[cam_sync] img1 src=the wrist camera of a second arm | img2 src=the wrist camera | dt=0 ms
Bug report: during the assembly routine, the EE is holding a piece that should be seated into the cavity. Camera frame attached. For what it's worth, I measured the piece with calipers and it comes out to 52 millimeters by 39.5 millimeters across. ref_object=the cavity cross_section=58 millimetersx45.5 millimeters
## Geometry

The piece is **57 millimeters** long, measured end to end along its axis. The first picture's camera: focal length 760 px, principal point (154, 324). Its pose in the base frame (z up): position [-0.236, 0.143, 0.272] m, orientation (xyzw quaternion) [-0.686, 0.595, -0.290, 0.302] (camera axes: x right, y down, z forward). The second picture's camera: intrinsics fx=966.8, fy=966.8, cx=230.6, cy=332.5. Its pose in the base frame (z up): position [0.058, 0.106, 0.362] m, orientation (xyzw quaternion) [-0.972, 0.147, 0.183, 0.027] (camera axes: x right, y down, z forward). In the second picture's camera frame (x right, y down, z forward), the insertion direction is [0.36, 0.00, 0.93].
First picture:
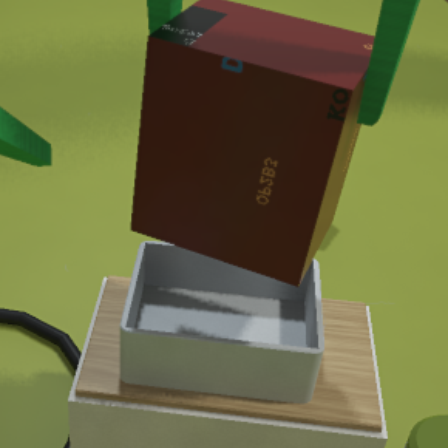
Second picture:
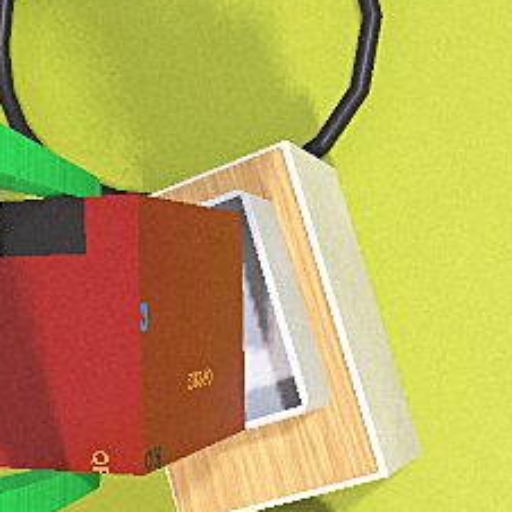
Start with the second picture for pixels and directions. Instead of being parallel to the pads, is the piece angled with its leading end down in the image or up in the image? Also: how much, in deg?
up, 3°

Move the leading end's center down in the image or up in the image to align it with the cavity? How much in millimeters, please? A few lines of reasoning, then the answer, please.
Leading end at (167, 322), cavity at (194, 324)
Gap along the axis ≈ 23.4 mm
Pushed straight in, it lands at (204, 323)
Its miss has a component of 1.9 px up in the image
Scale that way ≈ 3.71 px/mm
Offset = 1.9 / 3.71 = 0.5 mm
So: down, 0.5 mm

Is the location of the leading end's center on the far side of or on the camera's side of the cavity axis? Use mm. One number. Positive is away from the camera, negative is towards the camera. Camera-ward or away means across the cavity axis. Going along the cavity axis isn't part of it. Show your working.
The second picture: leading end at (167, 322), cavity at (194, 324)
The first picture: leading end at (234, 225), cavity at (225, 291)
Let g be the gap along the axis, d the offset away from the second picture's camera, and s the offset downward in the second picture
s ≈ -0.5 mm
In the second picture it looks 6.7 mm out along the axis: 0.4 g + 0.92 d = 6.7
In the first picture it looks 20.3 mm out along the axis: 0.79 g - 0.58 d - 0.18 s = 20.3
Solving: g = 23.4 mm, d = -2.9 mm
So: -2.9

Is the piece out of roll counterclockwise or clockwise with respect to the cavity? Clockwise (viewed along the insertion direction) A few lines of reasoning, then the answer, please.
Across its leading end, its midline runs from (165, 216) to (170, 427)
Matched to the cavity, that would run from (137, 222) to (199, 423)
So it's rolled about 17° clockwise
So: clockwise
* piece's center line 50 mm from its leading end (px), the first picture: (266, 65)
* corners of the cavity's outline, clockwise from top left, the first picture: (145, 242), (313, 260), (318, 348), (125, 327)
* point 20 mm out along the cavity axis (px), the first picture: (231, 240)
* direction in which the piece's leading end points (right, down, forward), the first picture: [-0.10, 0.75, 0.65]
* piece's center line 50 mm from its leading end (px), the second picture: (65, 333)
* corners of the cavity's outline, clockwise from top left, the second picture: (95, 250), (240, 194), (302, 405), (151, 450)
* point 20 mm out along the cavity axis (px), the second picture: (163, 324)
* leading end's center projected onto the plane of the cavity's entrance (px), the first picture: (227, 286)
